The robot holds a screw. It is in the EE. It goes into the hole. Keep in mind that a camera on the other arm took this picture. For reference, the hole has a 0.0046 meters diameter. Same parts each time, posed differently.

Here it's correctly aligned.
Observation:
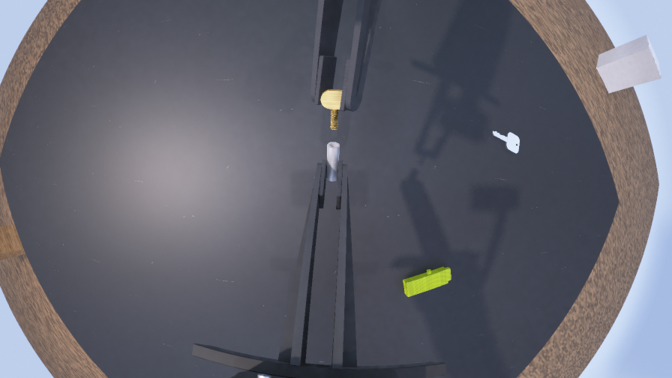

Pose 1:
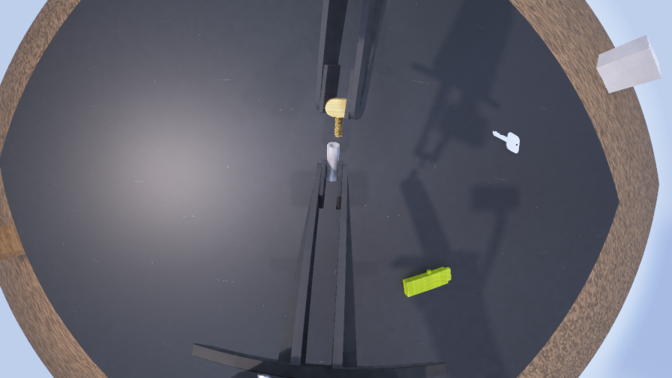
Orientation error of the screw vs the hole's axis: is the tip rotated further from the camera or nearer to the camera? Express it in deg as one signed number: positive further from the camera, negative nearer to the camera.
+1
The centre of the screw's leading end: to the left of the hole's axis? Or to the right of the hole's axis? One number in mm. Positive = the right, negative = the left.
+2.5
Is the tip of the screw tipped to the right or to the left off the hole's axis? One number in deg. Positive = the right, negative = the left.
0
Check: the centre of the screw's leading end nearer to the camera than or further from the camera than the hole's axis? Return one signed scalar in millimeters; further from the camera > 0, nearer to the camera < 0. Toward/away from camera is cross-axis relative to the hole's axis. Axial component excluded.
+1.0
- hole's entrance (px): x=333, y=145

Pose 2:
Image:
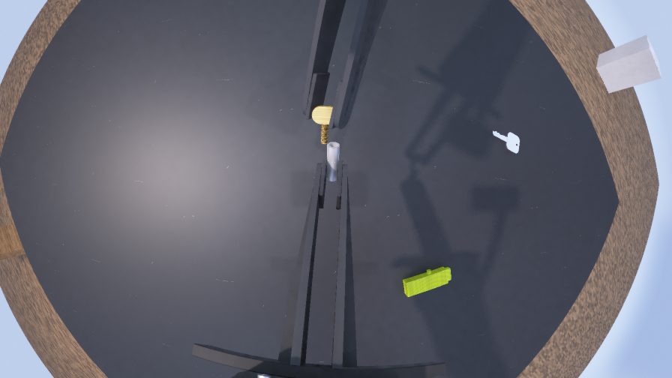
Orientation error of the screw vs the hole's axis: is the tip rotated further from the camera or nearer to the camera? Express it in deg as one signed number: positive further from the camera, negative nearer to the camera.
-5
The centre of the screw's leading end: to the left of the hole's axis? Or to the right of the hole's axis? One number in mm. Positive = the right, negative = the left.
-5.3
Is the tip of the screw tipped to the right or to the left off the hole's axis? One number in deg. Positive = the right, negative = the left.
-1
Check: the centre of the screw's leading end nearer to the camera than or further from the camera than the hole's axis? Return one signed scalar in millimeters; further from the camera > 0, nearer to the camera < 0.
+1.7
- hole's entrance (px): x=333, y=145

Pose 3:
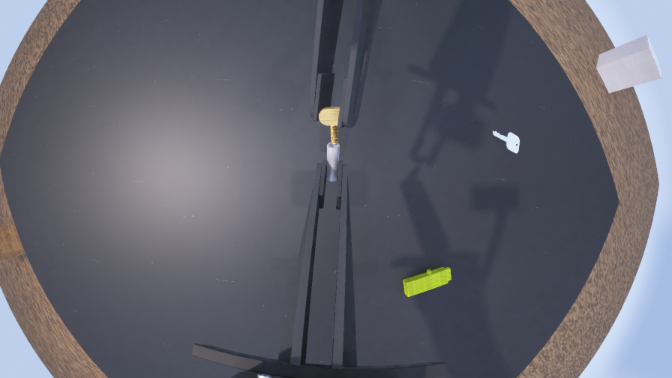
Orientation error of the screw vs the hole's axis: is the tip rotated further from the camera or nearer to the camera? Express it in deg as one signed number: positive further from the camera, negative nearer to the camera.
+4
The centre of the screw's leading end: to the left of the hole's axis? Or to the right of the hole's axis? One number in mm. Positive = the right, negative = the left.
+0.7
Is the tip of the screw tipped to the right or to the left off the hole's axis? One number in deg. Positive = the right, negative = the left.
+6
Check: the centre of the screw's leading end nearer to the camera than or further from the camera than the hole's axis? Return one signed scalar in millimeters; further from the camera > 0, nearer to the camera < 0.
+1.1
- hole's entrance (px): x=333, y=145

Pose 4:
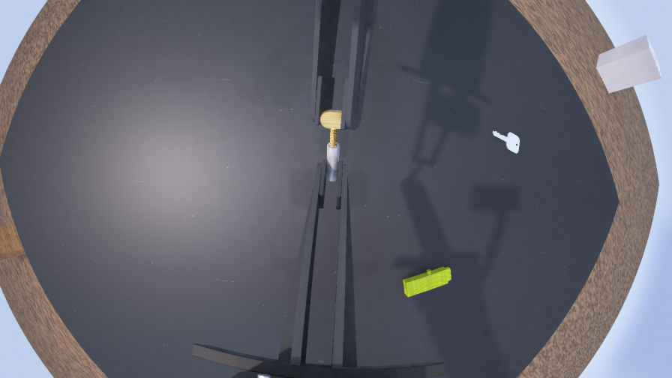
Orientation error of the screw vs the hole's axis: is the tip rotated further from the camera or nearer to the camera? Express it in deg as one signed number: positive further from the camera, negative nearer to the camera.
+6
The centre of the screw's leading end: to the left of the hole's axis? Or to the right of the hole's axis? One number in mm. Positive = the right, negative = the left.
-0.2
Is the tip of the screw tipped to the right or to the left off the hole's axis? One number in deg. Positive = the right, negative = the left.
-1
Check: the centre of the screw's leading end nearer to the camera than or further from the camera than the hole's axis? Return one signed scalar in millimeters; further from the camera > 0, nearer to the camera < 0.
-1.5
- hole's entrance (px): x=333, y=145

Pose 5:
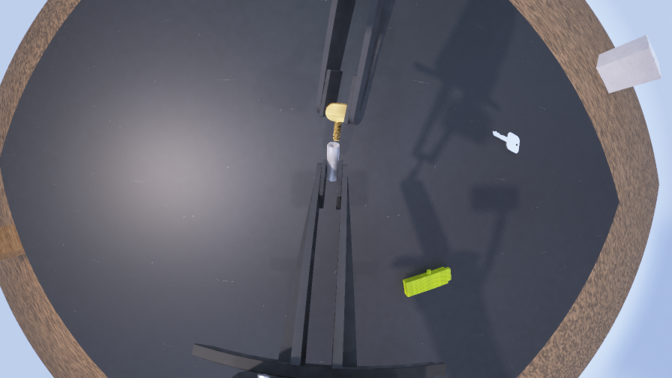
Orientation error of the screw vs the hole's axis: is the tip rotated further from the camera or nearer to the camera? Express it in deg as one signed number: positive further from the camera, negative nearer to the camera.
-1
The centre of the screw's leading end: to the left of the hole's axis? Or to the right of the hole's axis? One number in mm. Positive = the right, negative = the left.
+1.5
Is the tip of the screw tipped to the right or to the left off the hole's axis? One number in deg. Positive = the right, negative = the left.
-3
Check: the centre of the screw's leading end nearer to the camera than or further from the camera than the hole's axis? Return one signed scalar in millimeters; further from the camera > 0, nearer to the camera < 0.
+2.4
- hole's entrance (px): x=333, y=145

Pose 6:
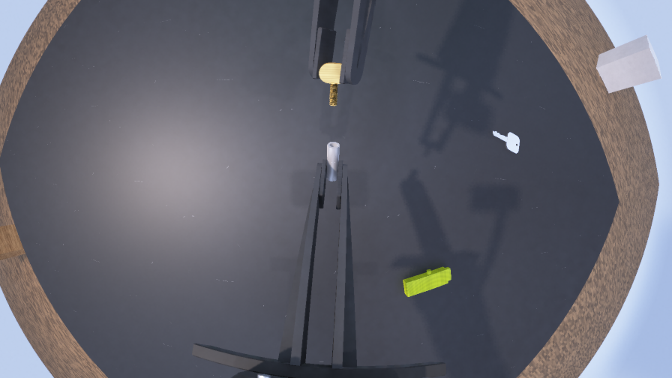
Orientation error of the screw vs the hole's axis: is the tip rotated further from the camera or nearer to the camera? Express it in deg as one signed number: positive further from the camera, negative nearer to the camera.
0
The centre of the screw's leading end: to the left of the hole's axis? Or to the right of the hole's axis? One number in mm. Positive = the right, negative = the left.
-0.9
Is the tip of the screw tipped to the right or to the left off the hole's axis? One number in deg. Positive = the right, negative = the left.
0
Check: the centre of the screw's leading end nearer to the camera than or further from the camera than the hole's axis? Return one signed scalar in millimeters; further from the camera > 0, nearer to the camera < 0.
-1.8
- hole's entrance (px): x=333, y=145

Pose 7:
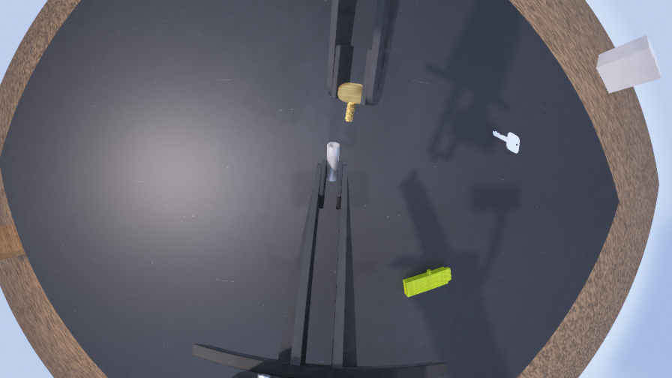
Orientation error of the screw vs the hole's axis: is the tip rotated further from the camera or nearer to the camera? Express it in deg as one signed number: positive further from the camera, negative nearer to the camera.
+17
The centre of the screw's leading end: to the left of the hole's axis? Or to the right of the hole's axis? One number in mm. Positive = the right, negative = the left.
+7.8
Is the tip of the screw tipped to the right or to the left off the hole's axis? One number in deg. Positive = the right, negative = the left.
-4
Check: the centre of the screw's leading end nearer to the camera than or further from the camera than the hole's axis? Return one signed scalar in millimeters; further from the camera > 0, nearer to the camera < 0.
-3.9
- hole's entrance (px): x=333, y=145
